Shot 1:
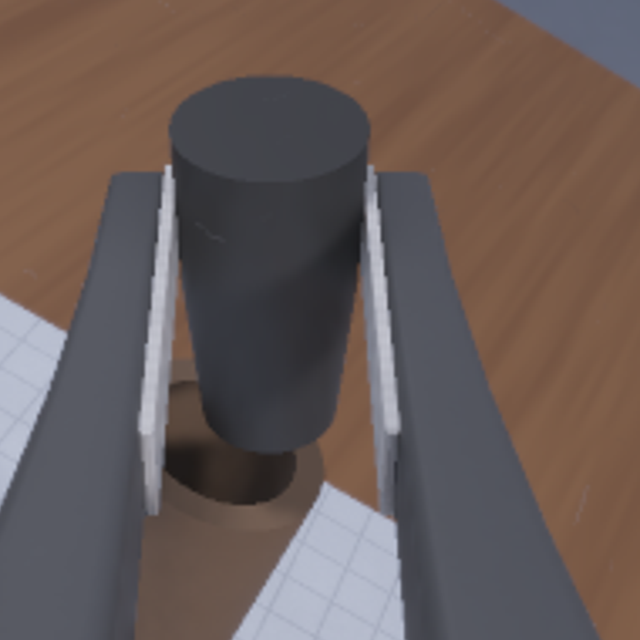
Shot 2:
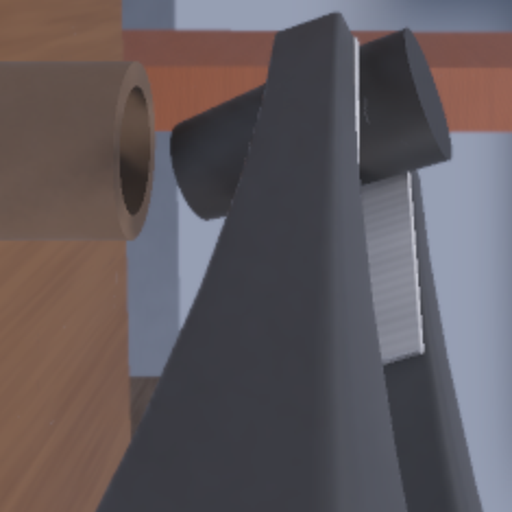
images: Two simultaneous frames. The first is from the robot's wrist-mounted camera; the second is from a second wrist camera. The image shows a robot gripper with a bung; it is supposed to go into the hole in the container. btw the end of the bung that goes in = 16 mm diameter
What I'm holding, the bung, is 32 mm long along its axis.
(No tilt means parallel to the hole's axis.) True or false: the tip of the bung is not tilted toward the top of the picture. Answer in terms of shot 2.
True
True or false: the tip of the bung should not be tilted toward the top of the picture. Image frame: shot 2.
False
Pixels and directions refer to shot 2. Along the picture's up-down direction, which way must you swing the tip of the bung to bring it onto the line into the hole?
Upward
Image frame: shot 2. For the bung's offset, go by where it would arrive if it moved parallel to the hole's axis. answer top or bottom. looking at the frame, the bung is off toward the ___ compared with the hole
bottom
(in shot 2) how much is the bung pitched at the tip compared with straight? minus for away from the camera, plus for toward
-13°
